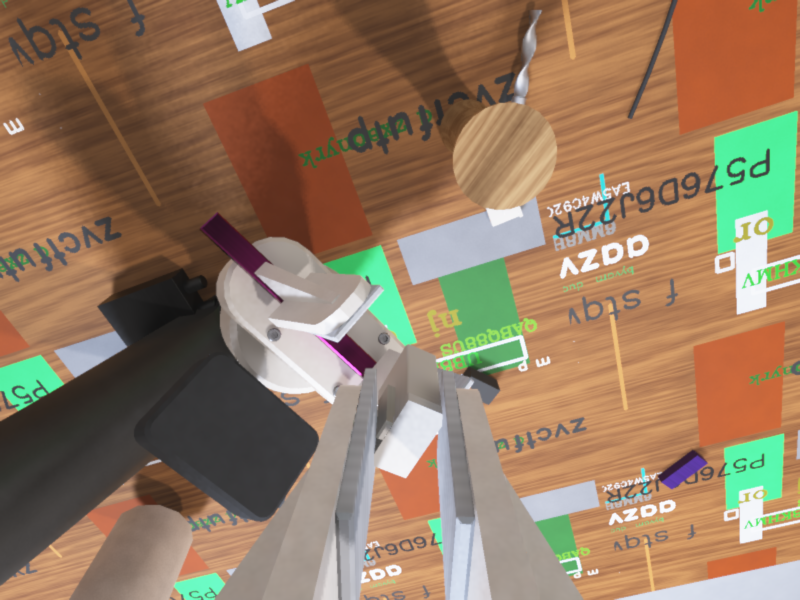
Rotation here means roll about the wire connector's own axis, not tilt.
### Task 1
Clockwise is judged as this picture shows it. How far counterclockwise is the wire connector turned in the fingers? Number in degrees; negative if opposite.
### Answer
-26

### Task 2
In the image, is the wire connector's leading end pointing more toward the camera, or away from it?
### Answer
away
